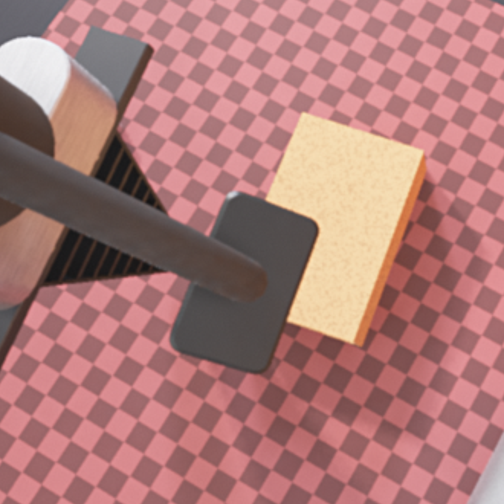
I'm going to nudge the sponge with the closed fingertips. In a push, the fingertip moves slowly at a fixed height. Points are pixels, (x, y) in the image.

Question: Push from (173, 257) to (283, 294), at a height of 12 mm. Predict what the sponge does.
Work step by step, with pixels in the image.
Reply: In the image, it goes mostly right.
The center of mass is at (332, 229).
The push's line passes below the center of mass.
Pushing right, below the center of mass, turns it counterclockwise.
Answer: It slides, and turns counterclockwise by about 20° (seen from above).
